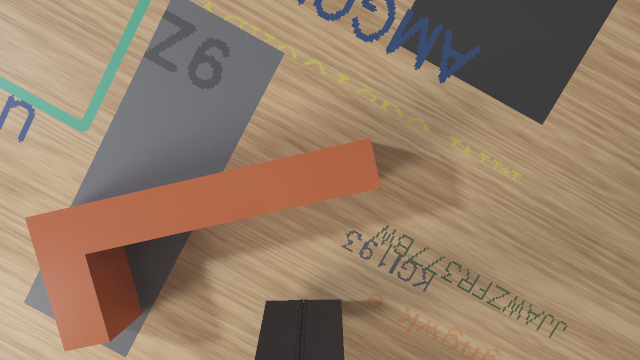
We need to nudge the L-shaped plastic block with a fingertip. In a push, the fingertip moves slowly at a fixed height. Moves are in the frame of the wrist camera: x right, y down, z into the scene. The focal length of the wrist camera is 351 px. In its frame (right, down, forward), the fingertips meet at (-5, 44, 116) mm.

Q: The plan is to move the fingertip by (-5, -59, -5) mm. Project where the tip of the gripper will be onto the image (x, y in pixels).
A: (288, 133)

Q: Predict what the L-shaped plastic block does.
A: It slides, and turns counterclockwise by about 30° (seen from above).

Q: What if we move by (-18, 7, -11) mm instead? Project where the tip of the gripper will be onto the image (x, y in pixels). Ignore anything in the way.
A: (241, 351)

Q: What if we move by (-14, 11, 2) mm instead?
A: (261, 345)
